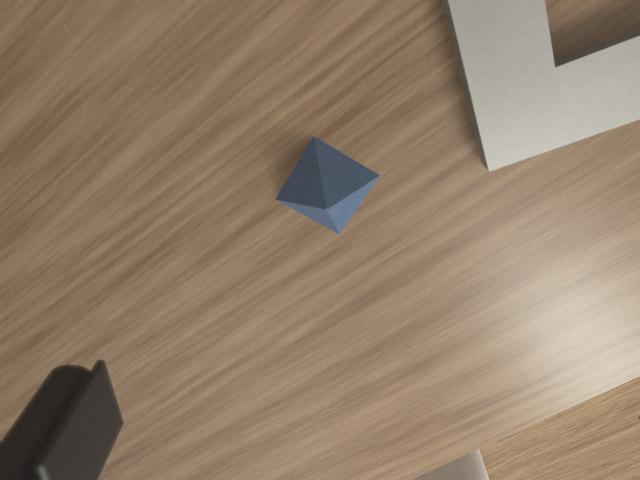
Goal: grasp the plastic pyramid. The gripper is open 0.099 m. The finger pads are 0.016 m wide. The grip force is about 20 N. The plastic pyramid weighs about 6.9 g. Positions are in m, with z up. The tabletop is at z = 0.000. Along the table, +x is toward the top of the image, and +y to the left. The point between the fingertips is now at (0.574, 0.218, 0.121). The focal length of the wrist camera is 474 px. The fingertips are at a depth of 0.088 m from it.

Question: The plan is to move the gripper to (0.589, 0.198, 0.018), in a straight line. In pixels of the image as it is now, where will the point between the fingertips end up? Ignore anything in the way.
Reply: (406, 148)

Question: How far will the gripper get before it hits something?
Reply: All the way

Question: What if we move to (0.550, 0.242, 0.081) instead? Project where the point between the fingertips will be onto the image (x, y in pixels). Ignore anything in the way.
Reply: (273, 348)

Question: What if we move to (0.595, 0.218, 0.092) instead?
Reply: (372, 223)
